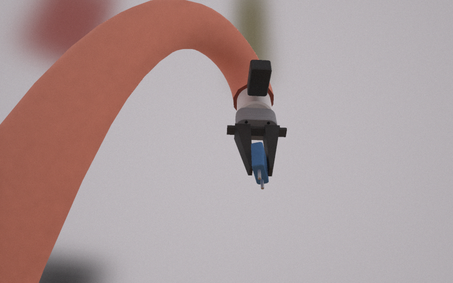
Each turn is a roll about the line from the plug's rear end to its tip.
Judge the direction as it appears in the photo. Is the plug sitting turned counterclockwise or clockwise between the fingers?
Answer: counterclockwise
